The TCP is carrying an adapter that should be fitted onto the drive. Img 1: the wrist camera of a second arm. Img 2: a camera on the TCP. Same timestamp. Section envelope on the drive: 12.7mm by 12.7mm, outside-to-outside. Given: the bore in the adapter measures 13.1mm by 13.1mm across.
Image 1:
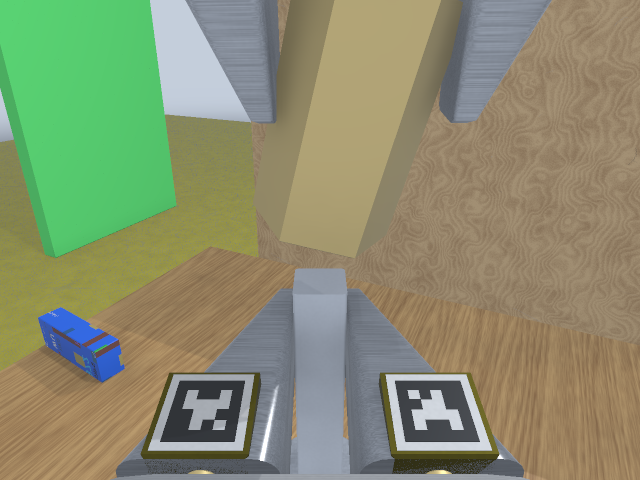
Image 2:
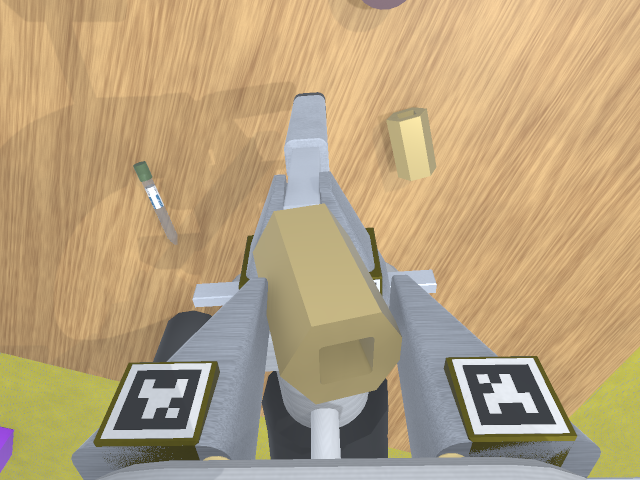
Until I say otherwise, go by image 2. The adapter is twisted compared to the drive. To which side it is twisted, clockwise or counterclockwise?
Clockwise

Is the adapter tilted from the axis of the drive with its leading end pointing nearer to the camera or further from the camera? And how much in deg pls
4 deg nearer

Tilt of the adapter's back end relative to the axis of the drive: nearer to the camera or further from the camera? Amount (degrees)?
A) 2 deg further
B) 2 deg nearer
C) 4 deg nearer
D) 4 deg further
D

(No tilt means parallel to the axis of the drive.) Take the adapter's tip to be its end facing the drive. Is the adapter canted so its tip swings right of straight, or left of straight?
Left

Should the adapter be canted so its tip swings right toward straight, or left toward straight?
Right

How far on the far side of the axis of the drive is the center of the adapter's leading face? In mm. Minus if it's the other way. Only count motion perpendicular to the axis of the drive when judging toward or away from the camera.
0
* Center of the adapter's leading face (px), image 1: (319, 220)
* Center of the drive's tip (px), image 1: (319, 280)
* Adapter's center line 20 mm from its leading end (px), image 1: (342, 137)
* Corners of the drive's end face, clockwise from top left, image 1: (295, 268), (344, 268), (347, 294), (292, 294)
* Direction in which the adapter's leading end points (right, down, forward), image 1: [-0.24, 0.84, 0.48]
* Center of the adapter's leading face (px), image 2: (301, 243)
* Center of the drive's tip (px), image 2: (303, 221)
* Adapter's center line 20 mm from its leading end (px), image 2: (316, 282)
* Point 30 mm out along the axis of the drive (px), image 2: (300, 268)
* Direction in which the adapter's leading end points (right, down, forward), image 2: [-0.25, -0.55, 0.80]
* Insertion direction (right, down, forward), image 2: [0.00, -0.50, 0.87]
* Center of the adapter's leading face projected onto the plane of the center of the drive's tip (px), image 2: (303, 220)
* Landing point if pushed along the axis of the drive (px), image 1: (319, 280)
